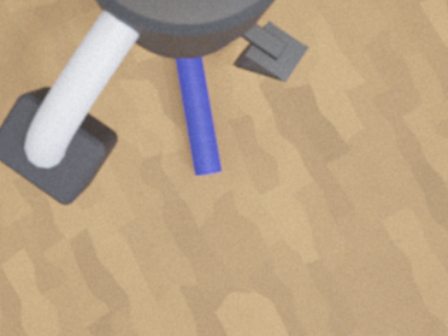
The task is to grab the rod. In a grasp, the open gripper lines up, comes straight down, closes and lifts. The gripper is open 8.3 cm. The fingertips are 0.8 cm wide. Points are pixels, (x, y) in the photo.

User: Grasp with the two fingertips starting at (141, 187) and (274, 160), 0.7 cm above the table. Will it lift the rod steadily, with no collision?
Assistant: Yes.
